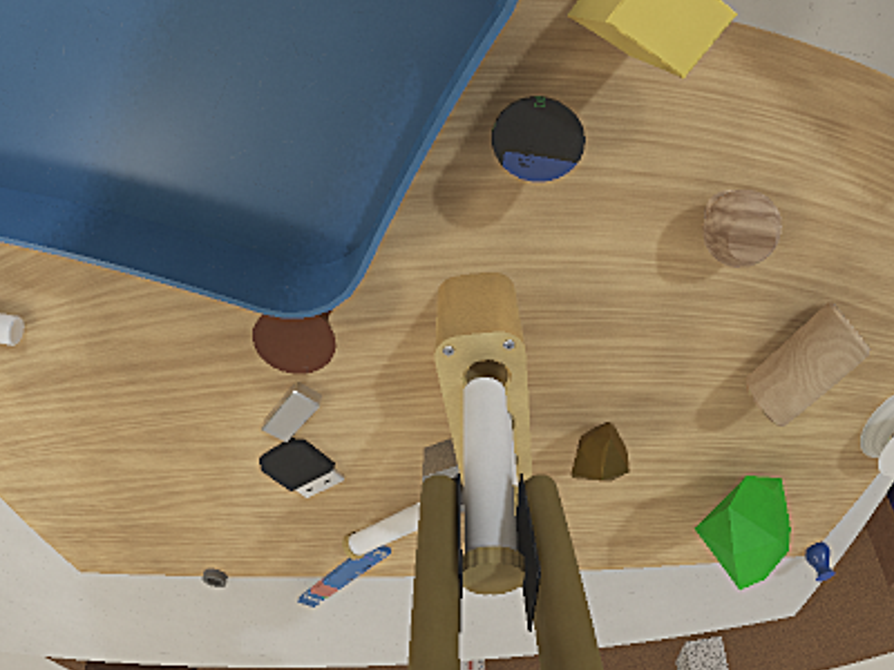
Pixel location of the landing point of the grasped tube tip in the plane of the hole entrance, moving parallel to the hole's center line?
(483, 378)
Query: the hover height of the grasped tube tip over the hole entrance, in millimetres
6.9 mm
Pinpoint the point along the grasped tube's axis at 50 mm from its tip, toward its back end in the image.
(489, 506)
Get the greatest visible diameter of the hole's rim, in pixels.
43 px
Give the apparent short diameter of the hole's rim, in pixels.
32 px
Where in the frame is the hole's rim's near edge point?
(486, 362)
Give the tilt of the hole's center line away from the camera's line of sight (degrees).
41 deg
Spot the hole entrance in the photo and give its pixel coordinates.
(487, 378)
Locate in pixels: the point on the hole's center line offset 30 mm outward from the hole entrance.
(490, 439)
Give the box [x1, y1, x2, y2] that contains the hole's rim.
[465, 362, 508, 394]
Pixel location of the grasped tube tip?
(484, 391)
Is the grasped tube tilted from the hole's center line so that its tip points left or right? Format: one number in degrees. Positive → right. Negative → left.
0
